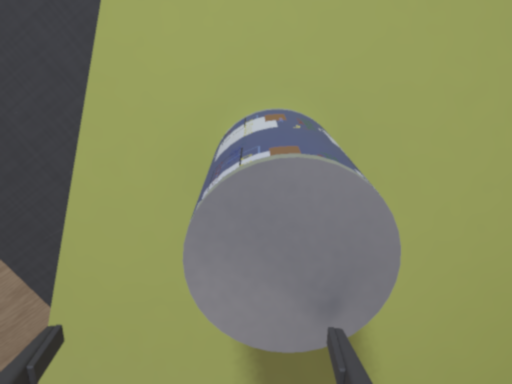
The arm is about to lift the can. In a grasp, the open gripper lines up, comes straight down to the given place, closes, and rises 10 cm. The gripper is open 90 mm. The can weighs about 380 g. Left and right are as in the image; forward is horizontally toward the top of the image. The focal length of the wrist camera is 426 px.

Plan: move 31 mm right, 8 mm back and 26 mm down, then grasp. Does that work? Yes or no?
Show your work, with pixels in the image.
Open fingertips: (171, 307) and (391, 309)
Their height above the table: 90 mm
Way in: clear.
The fingers overlap it by 20 mm from their tips.
They meet a corner or a slope.
That's too steep for friction to hold.
Answer: No
